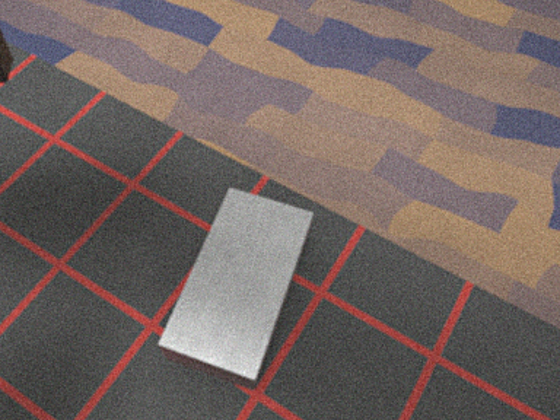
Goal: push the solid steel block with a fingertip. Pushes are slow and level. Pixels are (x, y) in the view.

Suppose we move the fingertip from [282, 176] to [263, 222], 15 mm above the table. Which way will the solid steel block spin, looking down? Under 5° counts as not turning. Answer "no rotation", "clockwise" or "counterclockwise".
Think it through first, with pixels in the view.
In the view, it goes mostly down.
The center of mass is at [241, 284].
The push's line passes through the center of mass.
Pushing down, through the center of mass, slides it with almost no turn.
Answer: no rotation
